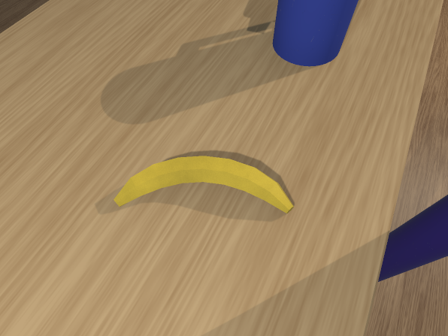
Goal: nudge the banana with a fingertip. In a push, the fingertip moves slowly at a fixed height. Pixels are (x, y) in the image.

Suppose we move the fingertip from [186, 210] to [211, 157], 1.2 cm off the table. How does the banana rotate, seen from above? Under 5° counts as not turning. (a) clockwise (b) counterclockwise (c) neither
a
